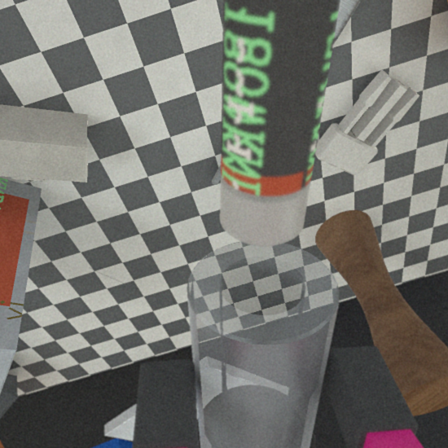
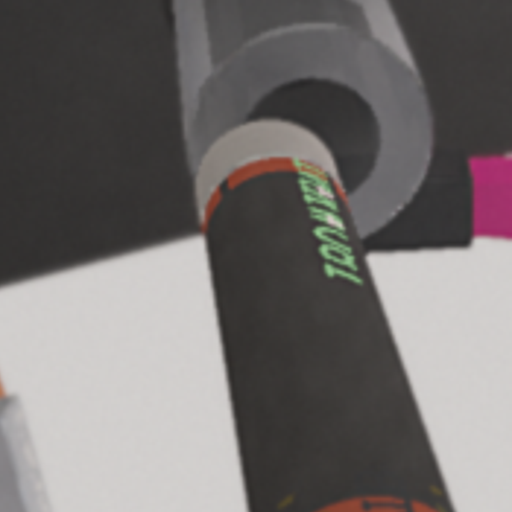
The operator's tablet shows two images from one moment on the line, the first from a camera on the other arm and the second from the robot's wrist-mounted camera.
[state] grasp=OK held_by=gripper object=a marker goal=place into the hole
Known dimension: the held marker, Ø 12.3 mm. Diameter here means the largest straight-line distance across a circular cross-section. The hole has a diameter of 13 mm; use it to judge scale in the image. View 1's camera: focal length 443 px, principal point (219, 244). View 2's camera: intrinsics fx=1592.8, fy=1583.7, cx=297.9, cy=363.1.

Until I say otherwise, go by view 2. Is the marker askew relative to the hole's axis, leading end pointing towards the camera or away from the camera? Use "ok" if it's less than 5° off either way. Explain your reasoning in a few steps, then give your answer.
If it were straight, the marker would be seen about 26° from end-on
It's seen about 24° from end-on
Its tail end leans 26 - 24 = 2° towards the camera, so its leading end points away from the camera
Answer: ok
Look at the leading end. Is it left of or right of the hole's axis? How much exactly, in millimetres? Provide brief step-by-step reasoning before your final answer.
Leading end at (265, 182), hole at (310, 143)
Gap along the axis ≈ 7.6 mm
Pushed straight in, it lands at (259, 146)
Its miss has a component of 50.8 px left
Scale that way ≈ 10.92 px/mm
Offset = 50.8 / 10.92 = 4.7 mm
Answer: left, 4.7 mm
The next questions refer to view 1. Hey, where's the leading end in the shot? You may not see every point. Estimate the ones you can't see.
(261, 224)
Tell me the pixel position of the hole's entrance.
(262, 283)
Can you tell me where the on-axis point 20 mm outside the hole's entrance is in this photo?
(268, 164)
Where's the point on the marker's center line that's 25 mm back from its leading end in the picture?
(276, 47)
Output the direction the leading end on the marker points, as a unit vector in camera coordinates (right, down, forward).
[-0.01, 0.78, 0.63]
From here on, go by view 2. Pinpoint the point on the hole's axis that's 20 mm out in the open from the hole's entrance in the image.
(335, 245)
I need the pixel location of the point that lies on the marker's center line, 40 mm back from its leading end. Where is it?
(327, 425)
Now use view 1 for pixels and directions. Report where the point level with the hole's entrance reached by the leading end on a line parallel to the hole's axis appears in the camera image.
(259, 263)
